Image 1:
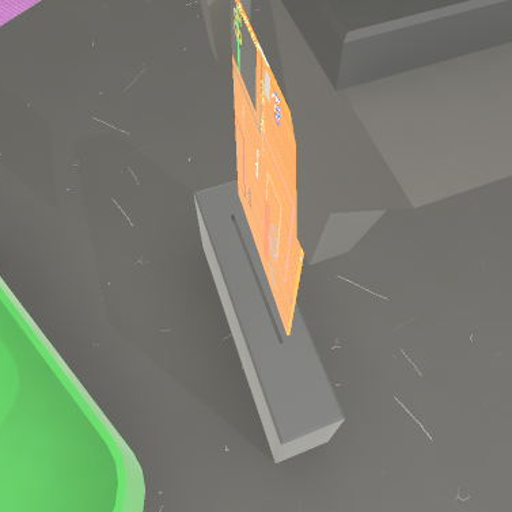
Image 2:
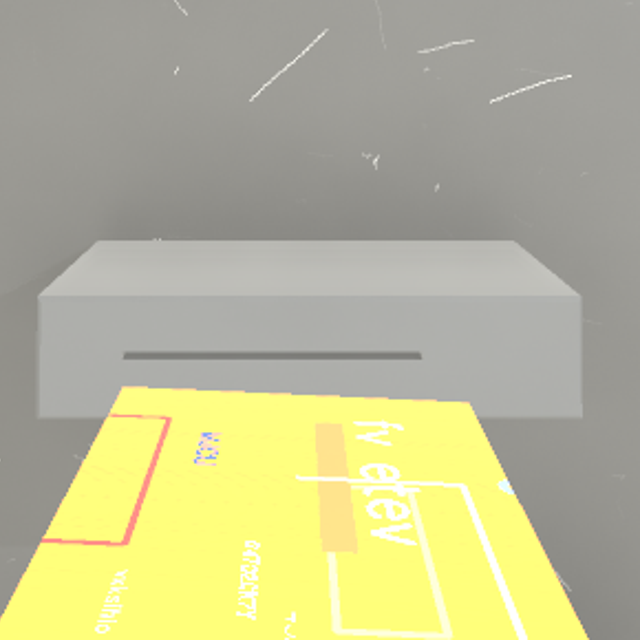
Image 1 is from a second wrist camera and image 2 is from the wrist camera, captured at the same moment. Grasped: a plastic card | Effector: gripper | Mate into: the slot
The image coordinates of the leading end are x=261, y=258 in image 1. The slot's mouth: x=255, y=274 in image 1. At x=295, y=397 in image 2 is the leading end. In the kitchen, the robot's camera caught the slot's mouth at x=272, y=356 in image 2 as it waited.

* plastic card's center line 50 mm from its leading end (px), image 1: x=264, y=171
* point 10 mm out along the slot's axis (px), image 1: x=255, y=262
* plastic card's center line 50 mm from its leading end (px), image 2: x=295, y=599
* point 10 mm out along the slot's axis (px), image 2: x=270, y=376
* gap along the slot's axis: 2.1 cm
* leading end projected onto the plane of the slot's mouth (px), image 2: x=295, y=351
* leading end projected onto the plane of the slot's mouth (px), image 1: x=261, y=283

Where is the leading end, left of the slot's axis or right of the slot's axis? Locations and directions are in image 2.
right

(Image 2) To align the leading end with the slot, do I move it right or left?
left

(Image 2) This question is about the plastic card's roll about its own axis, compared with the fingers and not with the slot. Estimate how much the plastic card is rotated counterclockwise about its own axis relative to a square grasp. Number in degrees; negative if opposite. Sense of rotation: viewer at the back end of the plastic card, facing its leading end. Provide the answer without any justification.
-3

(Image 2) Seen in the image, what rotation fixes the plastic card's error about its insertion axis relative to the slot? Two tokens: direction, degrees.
anticlockwise 3

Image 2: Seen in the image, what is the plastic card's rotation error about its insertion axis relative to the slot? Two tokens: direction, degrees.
clockwise 3

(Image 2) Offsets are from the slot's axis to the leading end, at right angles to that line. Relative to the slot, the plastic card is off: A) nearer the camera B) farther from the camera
A

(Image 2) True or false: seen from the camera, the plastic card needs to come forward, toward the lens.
False

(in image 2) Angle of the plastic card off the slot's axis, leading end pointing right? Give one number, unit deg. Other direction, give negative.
0

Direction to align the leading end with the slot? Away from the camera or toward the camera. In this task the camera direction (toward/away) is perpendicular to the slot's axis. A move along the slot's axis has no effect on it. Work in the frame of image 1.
away
